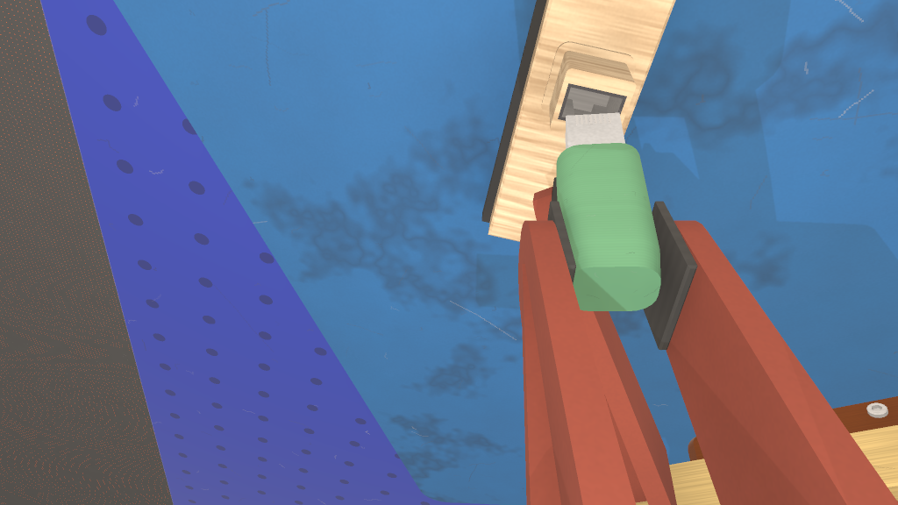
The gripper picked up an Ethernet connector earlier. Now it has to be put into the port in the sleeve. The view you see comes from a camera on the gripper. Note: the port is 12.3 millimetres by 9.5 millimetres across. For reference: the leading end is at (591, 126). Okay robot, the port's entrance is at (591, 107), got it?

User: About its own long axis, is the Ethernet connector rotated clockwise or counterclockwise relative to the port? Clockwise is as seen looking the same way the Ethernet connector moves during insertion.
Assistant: counterclockwise
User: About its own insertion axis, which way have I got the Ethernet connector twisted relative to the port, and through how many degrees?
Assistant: Counterclockwise, through 16.1 degrees.
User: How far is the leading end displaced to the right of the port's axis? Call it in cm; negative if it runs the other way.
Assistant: -0.09
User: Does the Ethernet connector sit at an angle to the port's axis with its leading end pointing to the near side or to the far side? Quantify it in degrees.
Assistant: near side, 13.4°
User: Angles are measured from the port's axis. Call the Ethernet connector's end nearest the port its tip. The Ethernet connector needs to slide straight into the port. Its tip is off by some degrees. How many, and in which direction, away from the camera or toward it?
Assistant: 13.4 degrees, toward the camera.
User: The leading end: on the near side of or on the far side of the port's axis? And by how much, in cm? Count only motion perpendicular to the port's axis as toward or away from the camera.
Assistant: far side, 0.15 cm
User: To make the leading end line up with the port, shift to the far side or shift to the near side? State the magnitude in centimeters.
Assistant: near side, 0.15 cm
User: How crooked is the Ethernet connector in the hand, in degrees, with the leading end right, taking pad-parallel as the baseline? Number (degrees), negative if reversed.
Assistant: 5.6
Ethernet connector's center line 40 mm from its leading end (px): (608, 255)
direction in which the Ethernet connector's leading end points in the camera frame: [0.10, -0.73, 0.68]
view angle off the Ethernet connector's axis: 35.0°
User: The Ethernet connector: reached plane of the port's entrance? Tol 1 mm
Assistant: no
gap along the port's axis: 0.73 cm
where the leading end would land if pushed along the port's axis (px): (589, 114)
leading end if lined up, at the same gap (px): (594, 118)
